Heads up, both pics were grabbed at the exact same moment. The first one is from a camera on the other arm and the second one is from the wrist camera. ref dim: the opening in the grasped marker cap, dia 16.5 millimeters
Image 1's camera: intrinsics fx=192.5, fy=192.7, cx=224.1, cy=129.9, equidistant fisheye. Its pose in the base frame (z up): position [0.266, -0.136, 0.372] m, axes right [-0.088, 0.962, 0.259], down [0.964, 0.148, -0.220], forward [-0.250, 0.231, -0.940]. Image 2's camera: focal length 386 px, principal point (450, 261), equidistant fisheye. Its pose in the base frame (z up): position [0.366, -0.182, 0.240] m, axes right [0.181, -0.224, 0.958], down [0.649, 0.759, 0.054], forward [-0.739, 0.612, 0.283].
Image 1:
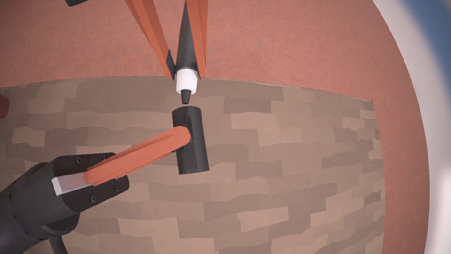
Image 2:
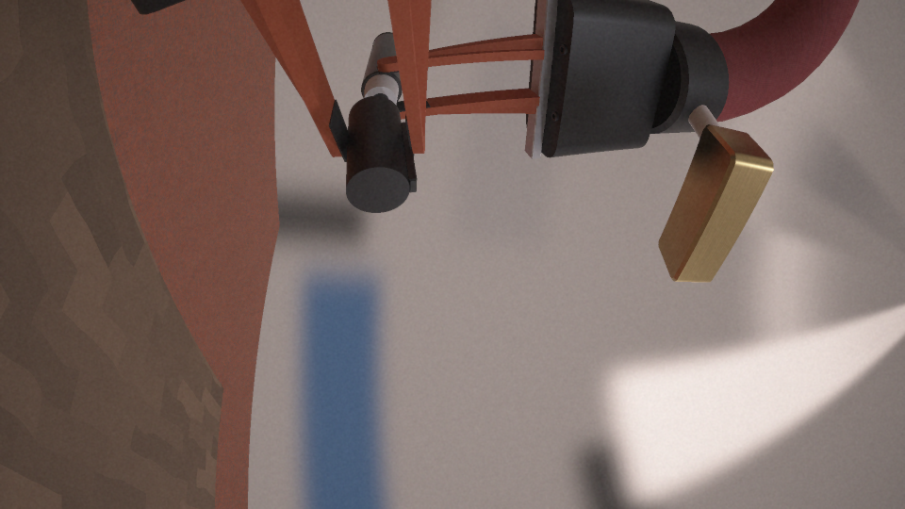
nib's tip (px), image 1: (185, 103)
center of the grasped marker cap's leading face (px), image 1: (186, 111)
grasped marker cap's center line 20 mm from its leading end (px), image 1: (189, 140)
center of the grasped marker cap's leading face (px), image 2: (374, 117)
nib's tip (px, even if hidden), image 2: (379, 110)
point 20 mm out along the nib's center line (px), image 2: (376, 133)
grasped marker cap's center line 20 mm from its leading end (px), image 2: (375, 149)
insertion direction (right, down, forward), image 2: [-0.11, -0.72, 0.68]
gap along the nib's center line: 5 mm
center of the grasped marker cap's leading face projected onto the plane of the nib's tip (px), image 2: (375, 112)
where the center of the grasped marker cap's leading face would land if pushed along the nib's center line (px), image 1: (186, 104)

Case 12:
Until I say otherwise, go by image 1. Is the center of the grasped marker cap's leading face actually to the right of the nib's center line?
yes

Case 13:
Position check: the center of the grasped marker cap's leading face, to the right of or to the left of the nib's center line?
right

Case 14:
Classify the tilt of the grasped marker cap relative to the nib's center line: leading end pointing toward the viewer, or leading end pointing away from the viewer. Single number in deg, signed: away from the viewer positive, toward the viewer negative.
5

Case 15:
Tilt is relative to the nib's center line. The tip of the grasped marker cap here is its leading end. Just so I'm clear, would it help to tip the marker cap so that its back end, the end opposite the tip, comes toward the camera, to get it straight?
No

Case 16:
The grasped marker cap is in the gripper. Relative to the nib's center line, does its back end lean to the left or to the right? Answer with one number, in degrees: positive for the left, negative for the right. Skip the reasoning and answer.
-8

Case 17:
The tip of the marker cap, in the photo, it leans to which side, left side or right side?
left

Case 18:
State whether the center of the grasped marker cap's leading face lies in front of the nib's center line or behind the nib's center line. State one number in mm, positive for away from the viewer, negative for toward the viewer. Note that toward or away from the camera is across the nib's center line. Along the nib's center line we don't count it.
1

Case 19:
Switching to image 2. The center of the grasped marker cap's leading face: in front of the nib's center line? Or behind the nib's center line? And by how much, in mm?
1 mm behind

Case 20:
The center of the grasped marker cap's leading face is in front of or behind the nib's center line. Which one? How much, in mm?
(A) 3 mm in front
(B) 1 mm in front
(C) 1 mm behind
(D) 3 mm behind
C
